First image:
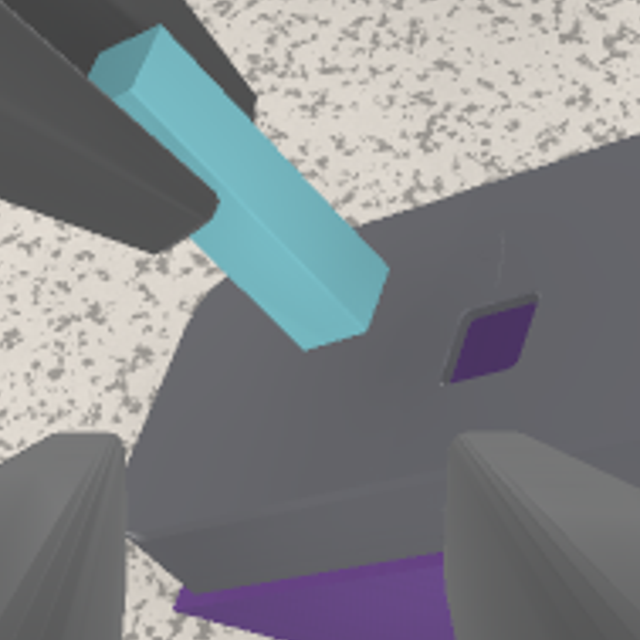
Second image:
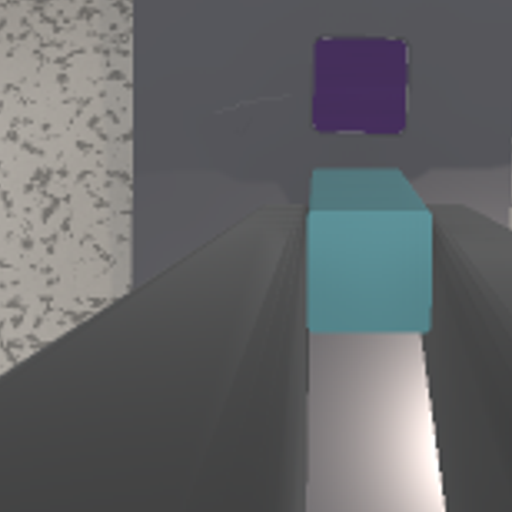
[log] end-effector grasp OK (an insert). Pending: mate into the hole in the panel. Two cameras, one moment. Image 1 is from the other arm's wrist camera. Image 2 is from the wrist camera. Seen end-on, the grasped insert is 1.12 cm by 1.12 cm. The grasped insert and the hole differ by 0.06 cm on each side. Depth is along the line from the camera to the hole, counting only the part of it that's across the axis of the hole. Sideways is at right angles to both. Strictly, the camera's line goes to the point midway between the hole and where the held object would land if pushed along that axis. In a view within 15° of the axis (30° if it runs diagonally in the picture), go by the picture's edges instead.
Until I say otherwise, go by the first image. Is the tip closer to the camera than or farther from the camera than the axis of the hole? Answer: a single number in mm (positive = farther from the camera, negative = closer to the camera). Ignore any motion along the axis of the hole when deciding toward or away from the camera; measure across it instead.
11.5

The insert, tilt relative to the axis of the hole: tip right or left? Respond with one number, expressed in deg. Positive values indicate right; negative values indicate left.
0

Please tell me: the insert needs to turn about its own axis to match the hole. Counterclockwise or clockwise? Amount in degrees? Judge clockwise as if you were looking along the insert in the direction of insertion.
1° clockwise
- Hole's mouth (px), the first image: [488, 337]
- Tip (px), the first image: [345, 308]
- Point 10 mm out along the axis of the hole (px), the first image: [441, 287]
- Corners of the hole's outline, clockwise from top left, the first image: [462, 310], [539, 289], [515, 365], [437, 385]
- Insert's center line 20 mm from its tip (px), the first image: [247, 207]
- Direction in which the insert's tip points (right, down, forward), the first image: [0.64, 0.57, 0.51]
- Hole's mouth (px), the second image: [360, 86]
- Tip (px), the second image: [356, 213]
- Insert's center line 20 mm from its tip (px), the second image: [361, 235]
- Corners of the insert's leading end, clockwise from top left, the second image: [311, 168], [401, 168], [400, 258], [312, 258]
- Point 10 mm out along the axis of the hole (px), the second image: [363, 87]
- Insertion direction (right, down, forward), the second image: [-0.01, -0.15, 0.99]
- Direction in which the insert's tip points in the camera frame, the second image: [0.00, -0.15, 0.99]
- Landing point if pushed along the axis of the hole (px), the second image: [353, 204]
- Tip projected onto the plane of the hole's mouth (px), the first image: [395, 359]
